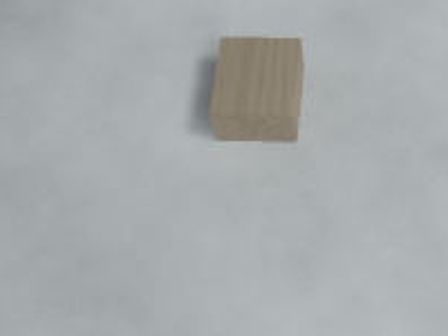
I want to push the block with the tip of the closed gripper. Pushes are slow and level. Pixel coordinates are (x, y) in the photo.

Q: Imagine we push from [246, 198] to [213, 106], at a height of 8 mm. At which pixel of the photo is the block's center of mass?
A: [258, 89]

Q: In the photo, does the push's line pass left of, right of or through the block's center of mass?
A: Left of it

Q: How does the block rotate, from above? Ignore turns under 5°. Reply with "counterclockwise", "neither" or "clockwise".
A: clockwise
